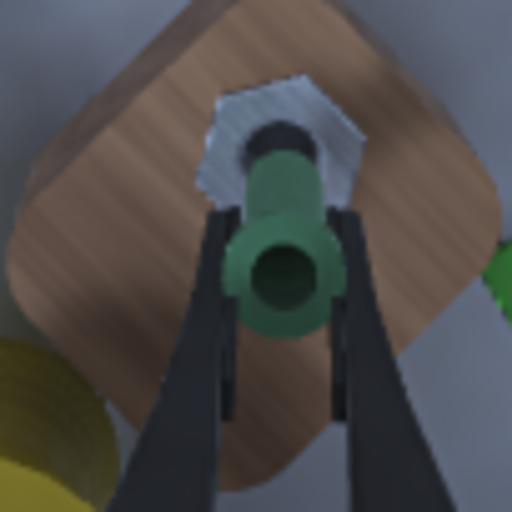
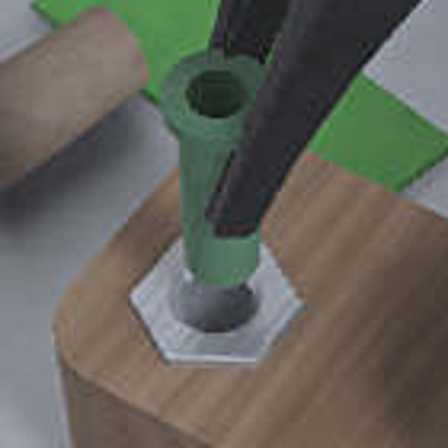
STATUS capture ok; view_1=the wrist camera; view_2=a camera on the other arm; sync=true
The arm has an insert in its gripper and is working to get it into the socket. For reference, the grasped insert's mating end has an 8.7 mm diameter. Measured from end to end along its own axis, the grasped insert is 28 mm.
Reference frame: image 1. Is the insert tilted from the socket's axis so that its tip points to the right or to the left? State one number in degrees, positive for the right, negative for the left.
4
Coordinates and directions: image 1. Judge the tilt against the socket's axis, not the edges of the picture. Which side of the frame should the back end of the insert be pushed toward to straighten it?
Right
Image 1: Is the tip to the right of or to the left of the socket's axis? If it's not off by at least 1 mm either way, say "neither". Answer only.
neither
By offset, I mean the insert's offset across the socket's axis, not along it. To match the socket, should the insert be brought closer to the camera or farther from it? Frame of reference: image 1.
Closer
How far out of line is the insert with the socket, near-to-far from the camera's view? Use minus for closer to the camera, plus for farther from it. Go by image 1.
+1.0 mm
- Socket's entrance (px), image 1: x=281, y=162
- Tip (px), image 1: x=284, y=190
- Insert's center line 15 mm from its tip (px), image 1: x=284, y=233
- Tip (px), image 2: x=222, y=256
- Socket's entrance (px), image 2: x=215, y=296
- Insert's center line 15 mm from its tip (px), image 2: x=219, y=173
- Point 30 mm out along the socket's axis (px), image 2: x=203, y=118
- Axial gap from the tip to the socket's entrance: 7.2 mm
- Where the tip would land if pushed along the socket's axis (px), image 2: x=224, y=295
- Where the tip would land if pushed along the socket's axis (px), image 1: x=280, y=172
